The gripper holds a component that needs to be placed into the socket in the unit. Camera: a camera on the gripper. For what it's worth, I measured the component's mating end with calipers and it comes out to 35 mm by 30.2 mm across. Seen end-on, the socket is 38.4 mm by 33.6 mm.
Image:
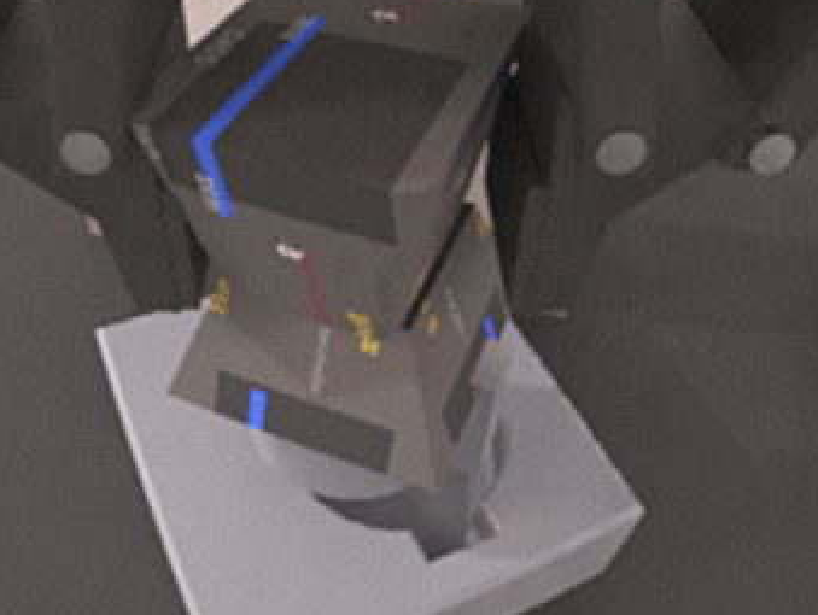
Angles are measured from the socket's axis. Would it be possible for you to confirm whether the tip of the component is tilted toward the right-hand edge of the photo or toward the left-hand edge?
It is tilted toward the right-hand edge.

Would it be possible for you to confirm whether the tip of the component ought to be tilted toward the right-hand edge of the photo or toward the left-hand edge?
It ought to be tilted toward the left-hand edge.

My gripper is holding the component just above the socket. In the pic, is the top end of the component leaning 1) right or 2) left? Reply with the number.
2

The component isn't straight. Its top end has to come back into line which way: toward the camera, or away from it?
toward

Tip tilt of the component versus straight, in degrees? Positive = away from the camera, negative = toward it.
-4°

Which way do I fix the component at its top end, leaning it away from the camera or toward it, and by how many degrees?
Toward the camera, 4°

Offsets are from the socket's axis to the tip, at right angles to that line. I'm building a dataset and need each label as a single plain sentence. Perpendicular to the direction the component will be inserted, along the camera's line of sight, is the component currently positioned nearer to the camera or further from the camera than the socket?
It is positioned nearer to the camera.

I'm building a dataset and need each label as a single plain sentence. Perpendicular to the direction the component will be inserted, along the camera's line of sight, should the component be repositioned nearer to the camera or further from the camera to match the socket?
It should be repositioned further from the camera.

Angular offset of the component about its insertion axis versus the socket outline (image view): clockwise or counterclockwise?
counterclockwise

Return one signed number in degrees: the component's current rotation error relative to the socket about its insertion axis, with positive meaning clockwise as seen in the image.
-43

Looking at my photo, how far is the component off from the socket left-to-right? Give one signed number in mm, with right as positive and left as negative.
-7 mm
